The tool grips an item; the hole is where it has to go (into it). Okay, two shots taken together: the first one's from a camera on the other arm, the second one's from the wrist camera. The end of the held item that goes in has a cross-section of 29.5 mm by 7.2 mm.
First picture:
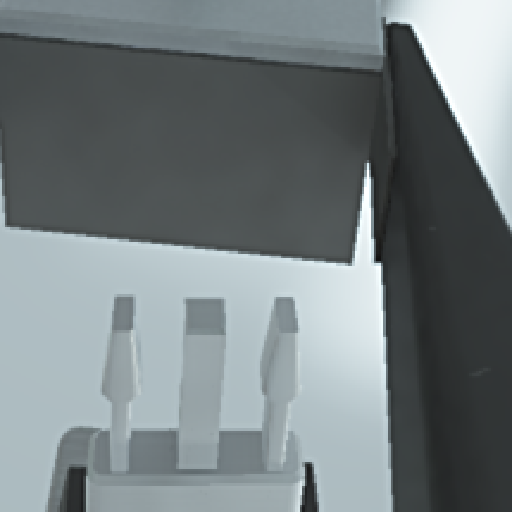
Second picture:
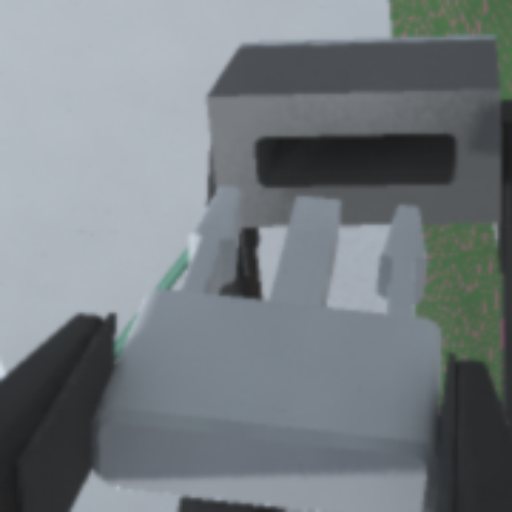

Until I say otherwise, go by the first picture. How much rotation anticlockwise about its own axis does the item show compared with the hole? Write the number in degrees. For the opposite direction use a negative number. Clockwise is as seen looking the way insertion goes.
-8
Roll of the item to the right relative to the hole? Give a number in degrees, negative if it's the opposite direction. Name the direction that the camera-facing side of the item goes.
8
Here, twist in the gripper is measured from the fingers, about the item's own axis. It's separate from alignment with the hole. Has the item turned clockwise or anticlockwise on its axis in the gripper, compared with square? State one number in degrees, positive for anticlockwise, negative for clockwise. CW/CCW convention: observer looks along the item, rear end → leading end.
0
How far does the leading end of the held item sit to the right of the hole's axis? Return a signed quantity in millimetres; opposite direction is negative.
3
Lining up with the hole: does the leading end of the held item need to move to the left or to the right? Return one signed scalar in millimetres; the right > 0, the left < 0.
-3
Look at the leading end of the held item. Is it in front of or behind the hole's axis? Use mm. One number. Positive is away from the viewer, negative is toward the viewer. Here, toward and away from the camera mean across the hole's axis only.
0
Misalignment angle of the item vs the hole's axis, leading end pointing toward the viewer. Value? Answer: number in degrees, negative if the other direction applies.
-5
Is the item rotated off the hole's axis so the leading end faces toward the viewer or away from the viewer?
Away
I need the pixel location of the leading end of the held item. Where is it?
[205, 313]
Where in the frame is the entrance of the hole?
[189, 187]
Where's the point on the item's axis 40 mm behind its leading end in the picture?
[192, 508]
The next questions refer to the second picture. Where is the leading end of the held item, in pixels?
[317, 219]
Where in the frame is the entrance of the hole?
[355, 160]
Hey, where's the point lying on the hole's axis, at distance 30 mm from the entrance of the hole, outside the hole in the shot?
[335, 242]
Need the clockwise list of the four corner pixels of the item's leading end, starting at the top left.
[219, 185], [419, 207], [414, 253], [217, 232]
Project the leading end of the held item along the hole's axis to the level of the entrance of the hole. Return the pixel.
[335, 157]
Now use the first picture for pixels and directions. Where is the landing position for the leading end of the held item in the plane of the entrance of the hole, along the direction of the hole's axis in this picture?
[212, 187]
